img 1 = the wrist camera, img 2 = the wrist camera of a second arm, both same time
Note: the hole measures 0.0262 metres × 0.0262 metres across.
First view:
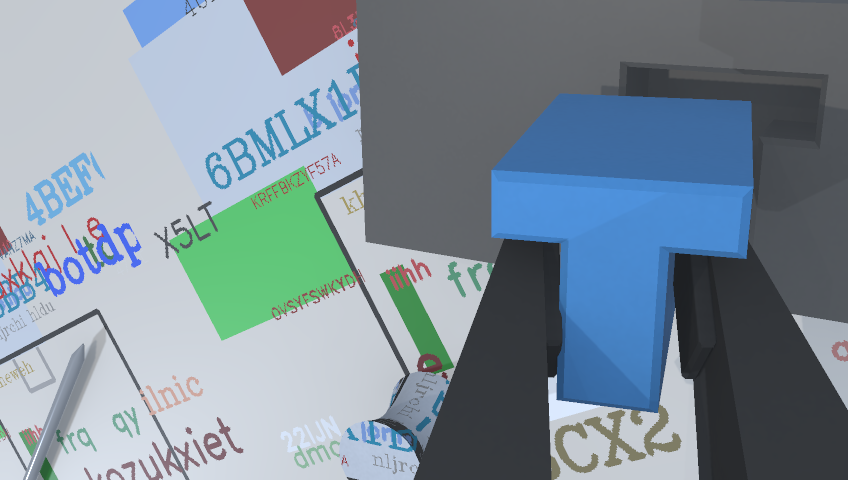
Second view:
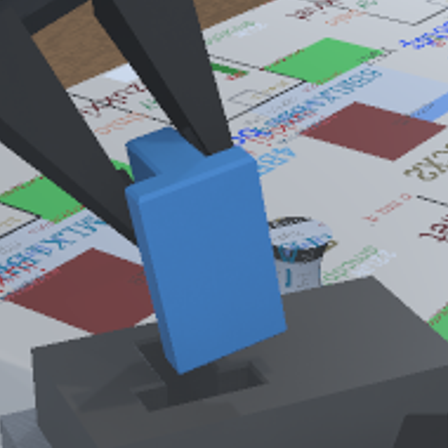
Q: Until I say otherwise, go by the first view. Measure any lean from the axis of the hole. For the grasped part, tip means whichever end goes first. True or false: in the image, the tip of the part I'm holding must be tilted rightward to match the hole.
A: True
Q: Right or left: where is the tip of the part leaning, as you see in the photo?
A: left
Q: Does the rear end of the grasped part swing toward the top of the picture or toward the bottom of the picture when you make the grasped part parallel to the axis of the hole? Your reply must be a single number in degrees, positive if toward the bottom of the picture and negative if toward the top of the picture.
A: 0
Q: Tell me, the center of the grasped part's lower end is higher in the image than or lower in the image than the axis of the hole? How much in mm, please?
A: Lower, 1.9 mm
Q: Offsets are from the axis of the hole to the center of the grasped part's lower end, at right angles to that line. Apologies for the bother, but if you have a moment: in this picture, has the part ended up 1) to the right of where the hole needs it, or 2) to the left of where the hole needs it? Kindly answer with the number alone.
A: 2
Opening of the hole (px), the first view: (711, 166)
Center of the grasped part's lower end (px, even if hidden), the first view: (647, 185)
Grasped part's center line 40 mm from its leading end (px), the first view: (613, 293)
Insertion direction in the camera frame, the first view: [0.47, -0.30, 0.83]
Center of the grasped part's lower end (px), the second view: (209, 327)
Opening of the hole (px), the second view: (183, 365)
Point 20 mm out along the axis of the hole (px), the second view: (182, 283)
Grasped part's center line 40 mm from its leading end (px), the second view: (173, 162)
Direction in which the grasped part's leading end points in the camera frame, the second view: [0.15, 0.77, 0.63]
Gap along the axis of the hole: 6.7 mm
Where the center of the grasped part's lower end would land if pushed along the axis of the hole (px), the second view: (210, 354)
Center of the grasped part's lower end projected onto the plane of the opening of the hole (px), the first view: (661, 173)
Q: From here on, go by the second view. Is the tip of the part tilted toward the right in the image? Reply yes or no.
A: yes
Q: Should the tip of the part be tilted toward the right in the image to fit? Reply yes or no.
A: no
